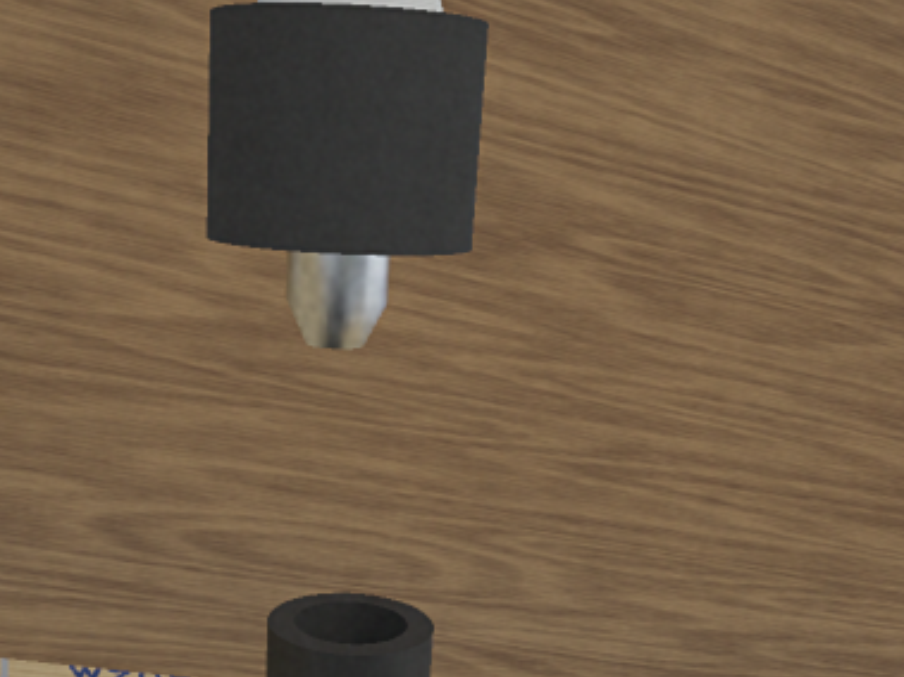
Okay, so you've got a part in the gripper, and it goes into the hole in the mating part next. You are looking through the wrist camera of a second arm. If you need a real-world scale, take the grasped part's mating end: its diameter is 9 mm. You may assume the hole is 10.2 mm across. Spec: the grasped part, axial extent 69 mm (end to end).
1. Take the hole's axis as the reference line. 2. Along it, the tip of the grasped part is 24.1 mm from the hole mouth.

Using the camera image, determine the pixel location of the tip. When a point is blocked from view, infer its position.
(334, 344)

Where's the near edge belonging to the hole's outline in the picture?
(350, 644)

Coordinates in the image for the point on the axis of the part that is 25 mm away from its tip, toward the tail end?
(348, 41)

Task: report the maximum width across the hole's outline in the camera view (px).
114 px

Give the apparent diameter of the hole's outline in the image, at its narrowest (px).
42 px

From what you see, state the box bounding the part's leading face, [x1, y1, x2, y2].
[306, 339, 363, 349]

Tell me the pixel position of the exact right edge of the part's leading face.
(363, 345)

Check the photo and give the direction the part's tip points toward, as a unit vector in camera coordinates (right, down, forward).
[-0.05, 0.96, 0.29]

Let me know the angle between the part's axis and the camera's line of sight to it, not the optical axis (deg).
81°

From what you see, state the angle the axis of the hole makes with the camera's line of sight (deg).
68°

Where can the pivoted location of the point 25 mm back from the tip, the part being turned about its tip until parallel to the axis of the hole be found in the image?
(348, 41)

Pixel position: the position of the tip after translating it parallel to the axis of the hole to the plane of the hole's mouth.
(323, 600)

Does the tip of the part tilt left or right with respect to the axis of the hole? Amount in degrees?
0°

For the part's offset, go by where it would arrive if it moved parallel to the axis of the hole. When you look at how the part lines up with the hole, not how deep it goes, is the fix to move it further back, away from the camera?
No

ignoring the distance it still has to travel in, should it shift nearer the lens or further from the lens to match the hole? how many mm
nearer the lens, 5 mm

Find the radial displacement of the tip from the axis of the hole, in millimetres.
6 mm
